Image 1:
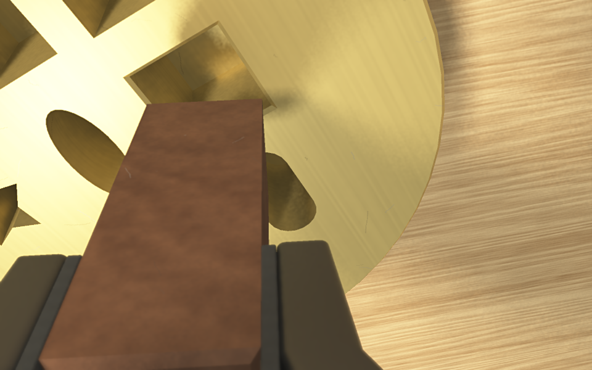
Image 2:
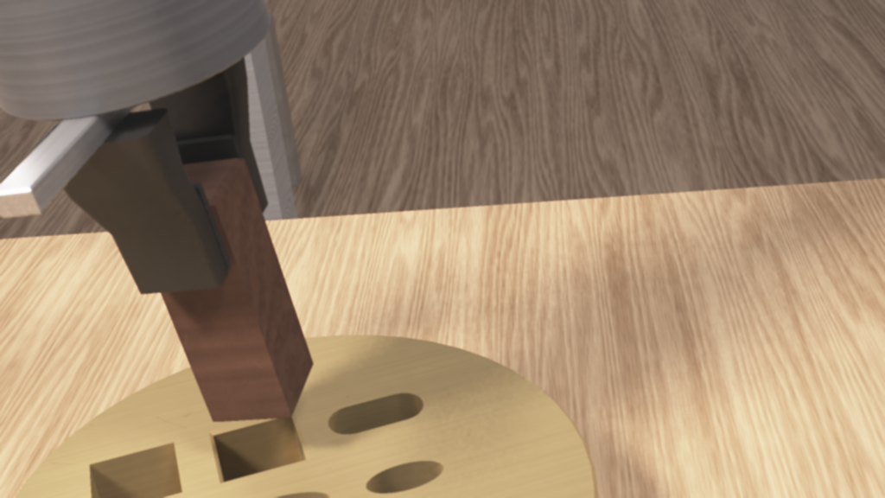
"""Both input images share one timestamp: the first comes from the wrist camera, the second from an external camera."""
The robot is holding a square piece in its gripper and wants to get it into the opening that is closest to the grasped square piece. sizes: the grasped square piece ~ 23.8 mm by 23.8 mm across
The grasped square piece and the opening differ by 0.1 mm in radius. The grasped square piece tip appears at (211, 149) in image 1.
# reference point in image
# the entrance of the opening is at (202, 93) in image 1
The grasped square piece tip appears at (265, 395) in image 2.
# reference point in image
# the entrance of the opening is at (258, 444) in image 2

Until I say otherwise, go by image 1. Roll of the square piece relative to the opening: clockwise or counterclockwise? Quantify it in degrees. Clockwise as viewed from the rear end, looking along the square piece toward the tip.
clockwise, 27.3°

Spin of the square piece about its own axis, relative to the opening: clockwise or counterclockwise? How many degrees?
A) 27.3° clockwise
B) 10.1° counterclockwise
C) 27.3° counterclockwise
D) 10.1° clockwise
A

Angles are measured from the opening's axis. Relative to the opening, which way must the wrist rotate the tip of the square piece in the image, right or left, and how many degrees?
Left, 4.4 degrees

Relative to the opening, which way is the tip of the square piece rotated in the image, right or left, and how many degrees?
Right, 4.4 degrees

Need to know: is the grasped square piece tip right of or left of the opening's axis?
right

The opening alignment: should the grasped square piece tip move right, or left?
left

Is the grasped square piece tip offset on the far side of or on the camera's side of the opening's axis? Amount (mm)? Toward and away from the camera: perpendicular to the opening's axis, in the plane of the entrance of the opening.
far side, 4.7 mm

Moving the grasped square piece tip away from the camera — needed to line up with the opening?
no

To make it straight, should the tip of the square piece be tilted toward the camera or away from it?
The tip should be tilted 5.1° toward the camera.

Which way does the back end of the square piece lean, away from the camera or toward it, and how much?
Toward the camera, 5.1 degrees.

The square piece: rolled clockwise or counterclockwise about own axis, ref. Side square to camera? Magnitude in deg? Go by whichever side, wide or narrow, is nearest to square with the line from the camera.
counterclockwise, 14.1°

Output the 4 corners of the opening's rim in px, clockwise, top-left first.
(128, 78), (217, 26), (271, 107), (189, 152)

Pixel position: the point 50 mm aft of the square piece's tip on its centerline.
(185, 309)

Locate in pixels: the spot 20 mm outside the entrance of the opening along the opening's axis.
(201, 138)

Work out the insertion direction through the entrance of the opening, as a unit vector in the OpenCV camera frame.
[-0.11, -0.60, 0.79]

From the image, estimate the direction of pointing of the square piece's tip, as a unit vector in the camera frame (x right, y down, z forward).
[-0.05, -0.52, 0.85]

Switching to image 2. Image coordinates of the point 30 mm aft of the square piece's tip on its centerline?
(234, 310)

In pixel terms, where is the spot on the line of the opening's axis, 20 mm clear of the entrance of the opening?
(245, 389)

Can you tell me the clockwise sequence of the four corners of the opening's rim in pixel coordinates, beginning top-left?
(212, 432), (290, 412), (306, 457), (223, 480)

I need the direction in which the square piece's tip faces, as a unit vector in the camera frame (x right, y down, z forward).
[0.21, 0.84, 0.51]

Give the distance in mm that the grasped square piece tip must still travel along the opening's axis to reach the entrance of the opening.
16.9 mm

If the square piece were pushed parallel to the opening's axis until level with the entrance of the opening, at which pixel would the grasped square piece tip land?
(275, 442)

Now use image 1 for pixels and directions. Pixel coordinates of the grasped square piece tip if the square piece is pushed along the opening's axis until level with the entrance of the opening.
(211, 111)
